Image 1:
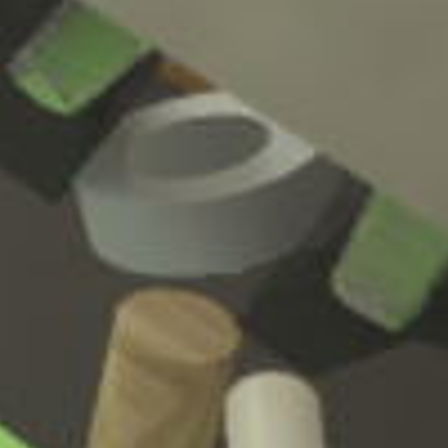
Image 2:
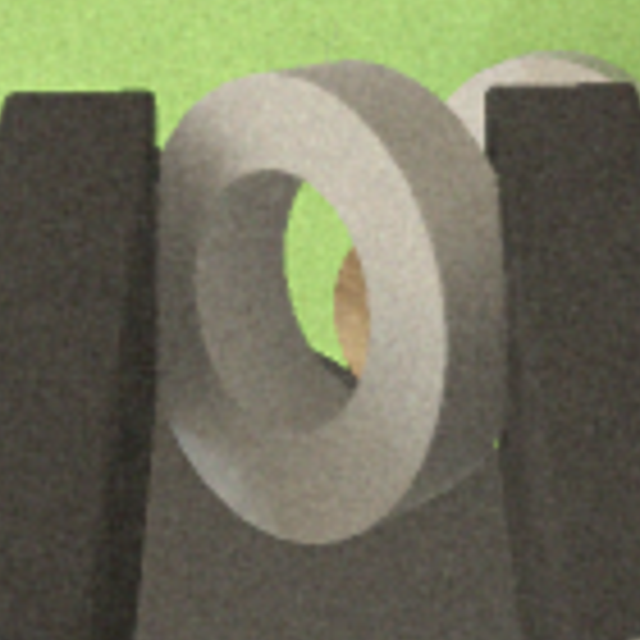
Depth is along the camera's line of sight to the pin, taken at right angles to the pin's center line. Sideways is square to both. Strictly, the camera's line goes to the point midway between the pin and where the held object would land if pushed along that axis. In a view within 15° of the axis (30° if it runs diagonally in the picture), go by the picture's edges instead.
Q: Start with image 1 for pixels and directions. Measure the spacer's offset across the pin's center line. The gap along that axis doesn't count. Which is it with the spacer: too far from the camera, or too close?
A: Too far from the camera, 4.4 mm.
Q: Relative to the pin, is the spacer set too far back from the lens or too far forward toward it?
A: Too far back from the lens, 4.4 mm.
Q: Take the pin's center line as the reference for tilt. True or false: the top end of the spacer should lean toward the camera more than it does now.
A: True
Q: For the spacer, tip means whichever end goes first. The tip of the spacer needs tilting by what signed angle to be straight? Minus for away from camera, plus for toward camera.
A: -3°
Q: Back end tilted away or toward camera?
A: away
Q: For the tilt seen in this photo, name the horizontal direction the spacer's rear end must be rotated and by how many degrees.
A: Right, 22°
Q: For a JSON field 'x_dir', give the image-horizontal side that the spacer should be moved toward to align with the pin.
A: left
